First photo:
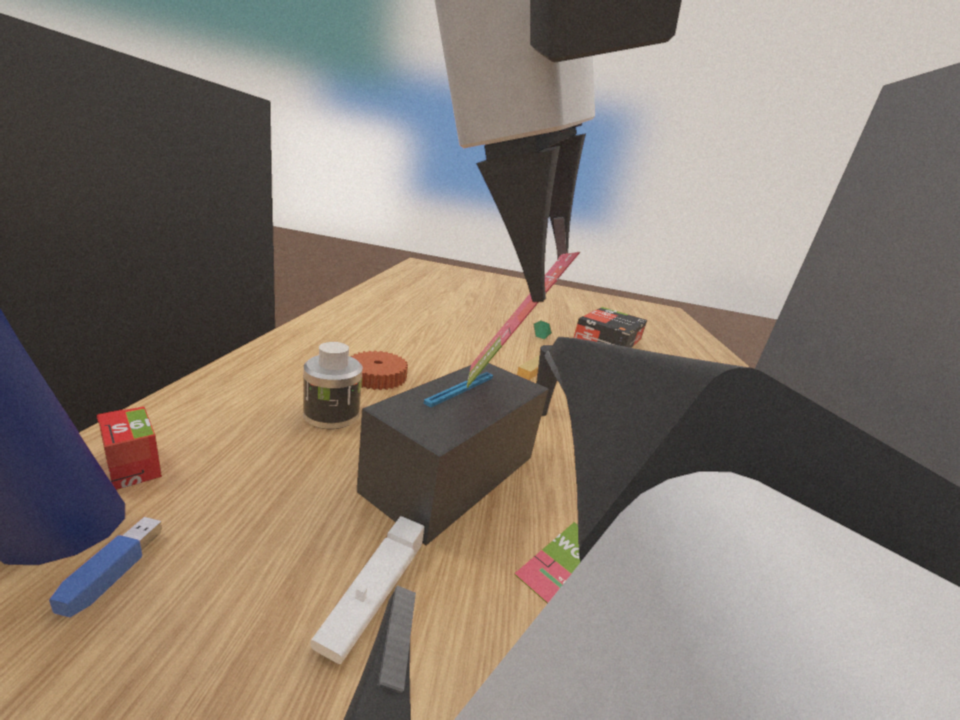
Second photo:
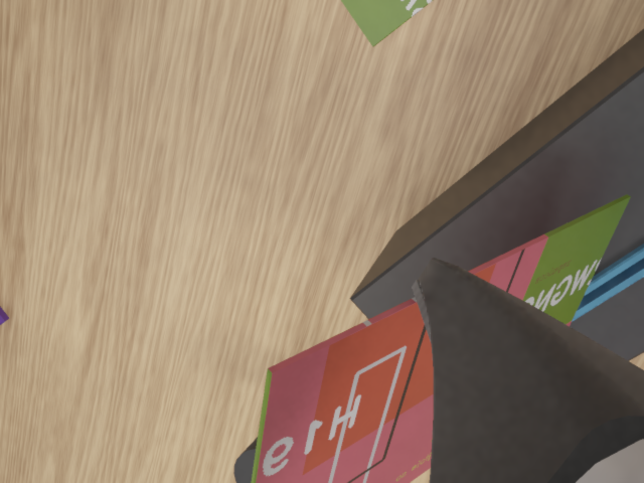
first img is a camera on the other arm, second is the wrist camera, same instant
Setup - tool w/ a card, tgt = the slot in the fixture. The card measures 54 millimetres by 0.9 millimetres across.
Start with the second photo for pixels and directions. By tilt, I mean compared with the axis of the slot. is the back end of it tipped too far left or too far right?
left
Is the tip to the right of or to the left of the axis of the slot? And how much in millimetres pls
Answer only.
Left, 2.8 mm
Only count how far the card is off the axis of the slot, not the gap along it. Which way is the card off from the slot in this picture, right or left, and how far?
Left, 2.8 mm
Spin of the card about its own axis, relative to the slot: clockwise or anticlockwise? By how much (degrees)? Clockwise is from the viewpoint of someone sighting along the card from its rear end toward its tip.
Anticlockwise, 29.5°
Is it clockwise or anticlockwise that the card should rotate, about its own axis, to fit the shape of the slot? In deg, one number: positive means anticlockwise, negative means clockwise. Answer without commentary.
-29.5
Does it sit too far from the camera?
No.
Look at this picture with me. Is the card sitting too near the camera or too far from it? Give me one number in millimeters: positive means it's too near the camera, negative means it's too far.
+2.4 mm
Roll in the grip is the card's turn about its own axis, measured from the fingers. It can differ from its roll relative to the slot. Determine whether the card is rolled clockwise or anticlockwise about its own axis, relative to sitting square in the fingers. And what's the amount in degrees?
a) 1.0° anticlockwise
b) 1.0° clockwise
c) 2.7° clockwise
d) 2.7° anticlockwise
d
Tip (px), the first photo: x=469, y=374
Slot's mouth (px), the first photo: x=461, y=385
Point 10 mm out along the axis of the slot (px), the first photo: x=464, y=370
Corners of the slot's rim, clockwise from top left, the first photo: x=429, y=399, x=486, y=373, x=489, y=374, x=431, y=400
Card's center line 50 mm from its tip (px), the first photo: x=526, y=306
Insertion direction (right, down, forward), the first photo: [-0.15, 0.91, 0.38]
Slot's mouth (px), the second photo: x=592, y=295
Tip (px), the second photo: x=578, y=302
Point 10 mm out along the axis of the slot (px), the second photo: x=593, y=315
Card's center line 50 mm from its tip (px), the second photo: x=421, y=399
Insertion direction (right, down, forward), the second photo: [0.32, -0.34, 0.88]
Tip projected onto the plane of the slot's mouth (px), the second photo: x=578, y=286
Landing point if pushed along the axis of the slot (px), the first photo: x=467, y=387
